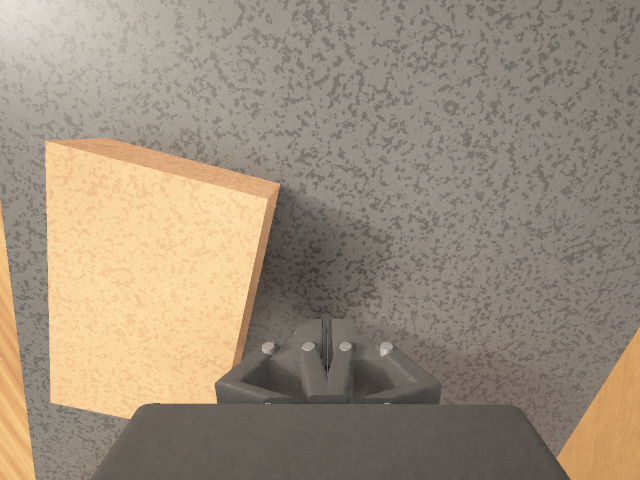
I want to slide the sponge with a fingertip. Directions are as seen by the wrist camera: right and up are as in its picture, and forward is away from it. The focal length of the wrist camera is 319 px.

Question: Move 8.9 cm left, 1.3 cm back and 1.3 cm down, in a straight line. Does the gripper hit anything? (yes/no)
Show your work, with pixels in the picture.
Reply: Path of the gripper's tip: (327, 338) to (110, 379)
Height above the table: 1.3 cm to 3.0 cm
After 1.3 cm, a finger hits the sponge at (236, 346).
Answer: yes

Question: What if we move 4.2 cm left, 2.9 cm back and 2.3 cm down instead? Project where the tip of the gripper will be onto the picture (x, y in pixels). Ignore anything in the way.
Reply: (210, 427)
